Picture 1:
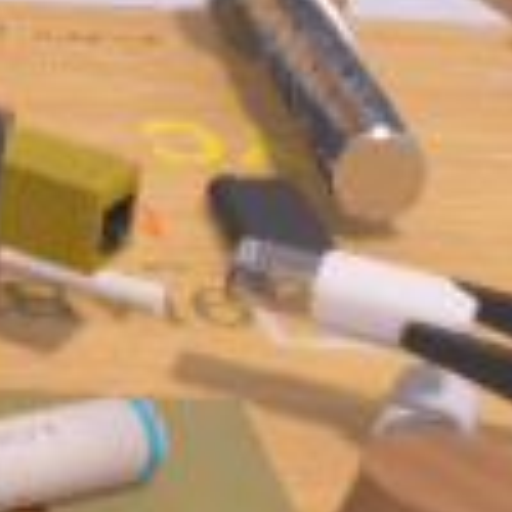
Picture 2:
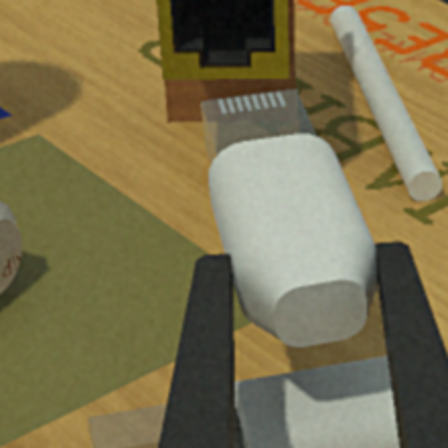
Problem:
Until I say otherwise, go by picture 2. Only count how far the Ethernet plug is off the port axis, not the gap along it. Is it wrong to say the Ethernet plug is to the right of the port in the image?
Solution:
No
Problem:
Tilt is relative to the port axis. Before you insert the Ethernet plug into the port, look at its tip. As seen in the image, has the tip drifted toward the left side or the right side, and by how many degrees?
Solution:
The left side, 9.0 degrees
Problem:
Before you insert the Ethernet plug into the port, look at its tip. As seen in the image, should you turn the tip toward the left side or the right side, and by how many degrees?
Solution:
The right side, 9.0 degrees
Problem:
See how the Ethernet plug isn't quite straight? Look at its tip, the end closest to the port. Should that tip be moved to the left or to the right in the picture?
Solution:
Right
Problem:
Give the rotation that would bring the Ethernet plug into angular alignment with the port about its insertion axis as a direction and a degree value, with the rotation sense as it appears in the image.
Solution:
clockwise 2.9 deg
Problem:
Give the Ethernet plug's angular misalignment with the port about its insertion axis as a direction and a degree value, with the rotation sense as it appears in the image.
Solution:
anticlockwise 2.9 deg
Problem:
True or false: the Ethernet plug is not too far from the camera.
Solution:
False
